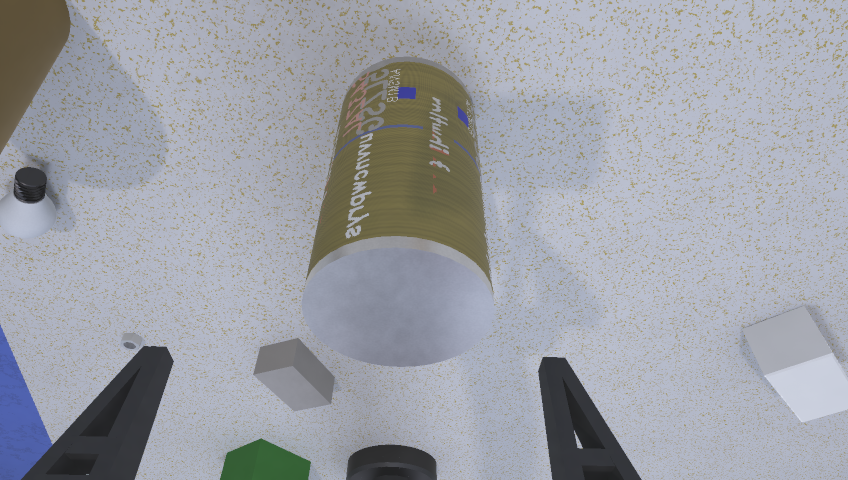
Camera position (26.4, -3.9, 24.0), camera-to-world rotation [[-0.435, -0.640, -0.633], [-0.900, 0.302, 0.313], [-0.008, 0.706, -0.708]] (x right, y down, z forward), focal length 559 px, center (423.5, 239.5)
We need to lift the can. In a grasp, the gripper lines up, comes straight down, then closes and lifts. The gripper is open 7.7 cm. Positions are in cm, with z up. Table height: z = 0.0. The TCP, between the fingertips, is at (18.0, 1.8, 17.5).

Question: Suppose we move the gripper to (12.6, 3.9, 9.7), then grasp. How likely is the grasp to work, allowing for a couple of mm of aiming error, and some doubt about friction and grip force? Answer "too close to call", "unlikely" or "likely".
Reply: likely
